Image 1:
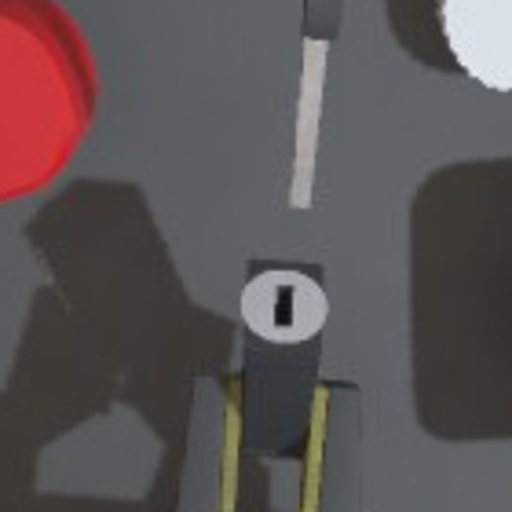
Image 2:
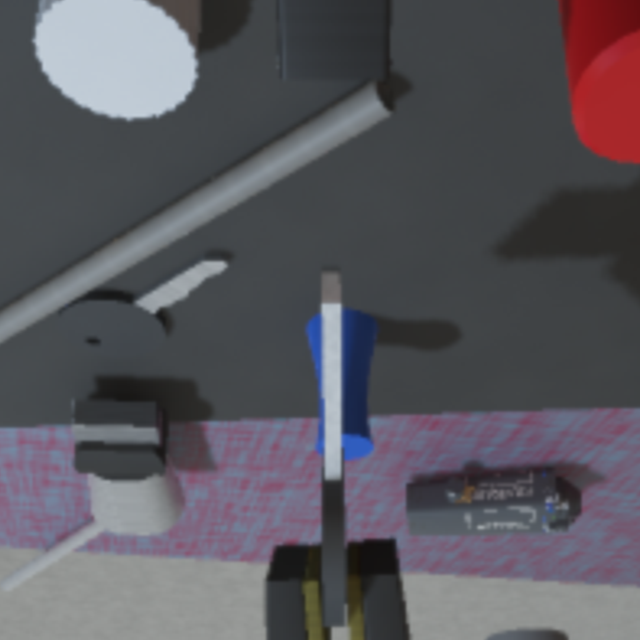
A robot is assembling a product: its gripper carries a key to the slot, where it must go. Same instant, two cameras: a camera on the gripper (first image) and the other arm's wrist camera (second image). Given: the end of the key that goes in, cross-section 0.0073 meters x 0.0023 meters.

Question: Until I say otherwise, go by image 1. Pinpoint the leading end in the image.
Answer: (299, 200)
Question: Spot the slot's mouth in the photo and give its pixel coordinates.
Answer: (284, 306)
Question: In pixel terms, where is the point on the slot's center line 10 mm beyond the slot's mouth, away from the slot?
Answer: (287, 263)
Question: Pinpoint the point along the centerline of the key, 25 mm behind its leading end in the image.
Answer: (315, 39)
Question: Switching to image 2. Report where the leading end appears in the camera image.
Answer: (331, 269)
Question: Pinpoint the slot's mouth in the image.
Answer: (335, 62)
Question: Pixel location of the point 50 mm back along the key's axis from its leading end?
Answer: (335, 568)
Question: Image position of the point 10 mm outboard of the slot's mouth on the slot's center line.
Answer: (336, 153)
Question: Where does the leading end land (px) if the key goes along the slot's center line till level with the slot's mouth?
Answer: (328, 64)
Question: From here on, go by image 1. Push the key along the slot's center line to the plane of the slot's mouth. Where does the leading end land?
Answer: (288, 312)
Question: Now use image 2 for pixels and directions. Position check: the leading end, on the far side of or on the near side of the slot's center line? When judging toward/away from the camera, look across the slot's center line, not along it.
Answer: Near side
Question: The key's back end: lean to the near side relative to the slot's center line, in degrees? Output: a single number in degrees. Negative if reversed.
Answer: 0
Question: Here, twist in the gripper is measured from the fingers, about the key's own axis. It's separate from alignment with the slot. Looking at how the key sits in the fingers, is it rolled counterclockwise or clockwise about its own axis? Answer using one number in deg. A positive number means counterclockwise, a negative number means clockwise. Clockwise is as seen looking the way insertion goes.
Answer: 0
